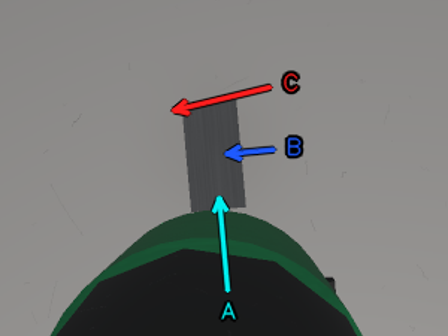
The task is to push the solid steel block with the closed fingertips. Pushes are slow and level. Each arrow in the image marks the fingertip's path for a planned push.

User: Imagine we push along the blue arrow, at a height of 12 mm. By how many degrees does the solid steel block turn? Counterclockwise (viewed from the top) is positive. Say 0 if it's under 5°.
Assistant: 0
